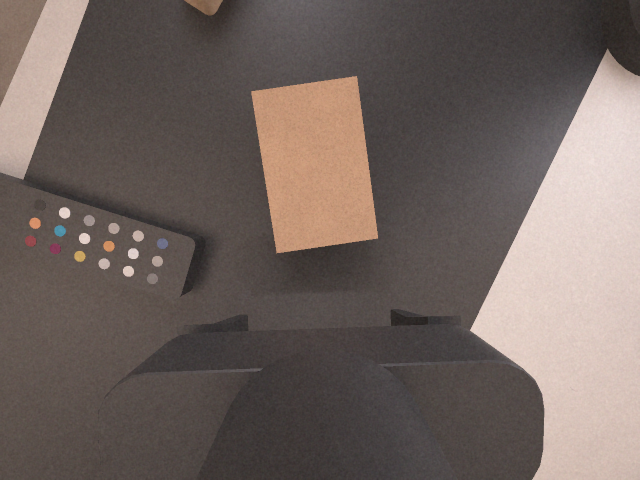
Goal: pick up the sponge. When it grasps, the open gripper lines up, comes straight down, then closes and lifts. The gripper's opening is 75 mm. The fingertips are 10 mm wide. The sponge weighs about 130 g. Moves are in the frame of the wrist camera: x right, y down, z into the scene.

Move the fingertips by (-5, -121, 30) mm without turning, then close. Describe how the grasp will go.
It's held firmly, and lifts cleanly.

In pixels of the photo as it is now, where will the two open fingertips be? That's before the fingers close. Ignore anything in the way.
(253, 118) and (371, 115)

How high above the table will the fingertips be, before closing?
16 mm

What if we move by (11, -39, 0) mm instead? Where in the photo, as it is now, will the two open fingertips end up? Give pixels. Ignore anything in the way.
(269, 249) and (412, 244)

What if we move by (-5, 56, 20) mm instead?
(248, 406) and (374, 402)

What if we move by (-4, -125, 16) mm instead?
(247, 100) and (376, 97)

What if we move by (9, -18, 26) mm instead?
(273, 282) and (394, 278)

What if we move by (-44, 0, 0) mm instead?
(163, 323) and (306, 318)

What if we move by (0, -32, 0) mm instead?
(248, 262) and (390, 257)
